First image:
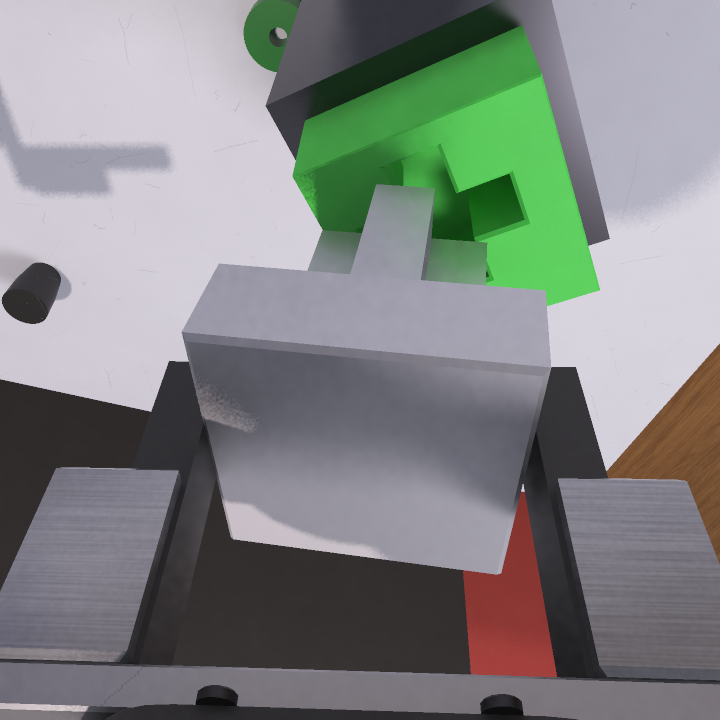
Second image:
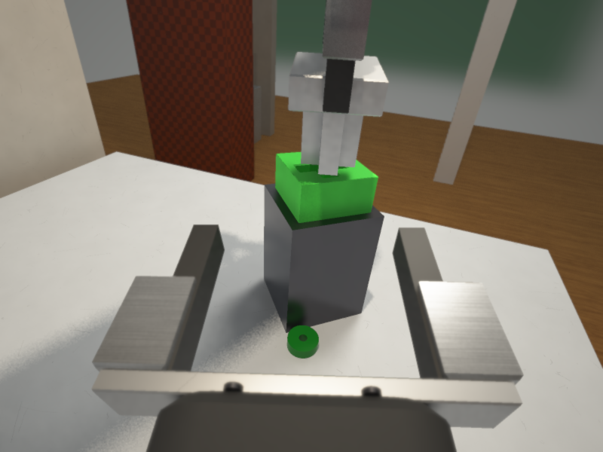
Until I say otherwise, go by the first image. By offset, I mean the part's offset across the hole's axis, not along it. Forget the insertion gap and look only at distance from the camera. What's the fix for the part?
Move it toward the camera.
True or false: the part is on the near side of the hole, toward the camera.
False
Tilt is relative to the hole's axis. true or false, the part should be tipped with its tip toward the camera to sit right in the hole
true
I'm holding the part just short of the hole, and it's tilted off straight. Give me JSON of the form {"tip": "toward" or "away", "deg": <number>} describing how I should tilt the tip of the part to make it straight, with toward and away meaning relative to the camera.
{"tip": "toward", "deg": 1.6}
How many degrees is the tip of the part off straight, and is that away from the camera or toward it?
1.6°, away from the camera
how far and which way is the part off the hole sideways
9.7 mm left
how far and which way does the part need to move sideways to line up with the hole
9.7 mm right
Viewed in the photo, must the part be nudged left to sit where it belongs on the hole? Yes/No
No
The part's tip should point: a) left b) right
a
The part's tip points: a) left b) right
b
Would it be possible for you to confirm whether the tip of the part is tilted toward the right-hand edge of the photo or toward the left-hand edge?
It is tilted toward the right-hand edge.
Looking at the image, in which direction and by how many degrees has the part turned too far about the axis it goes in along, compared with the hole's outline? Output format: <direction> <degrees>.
clockwise 23.9
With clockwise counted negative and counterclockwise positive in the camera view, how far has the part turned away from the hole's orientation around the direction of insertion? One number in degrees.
-23.9°
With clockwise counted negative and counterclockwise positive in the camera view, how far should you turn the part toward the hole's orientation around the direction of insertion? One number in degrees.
+23.9°
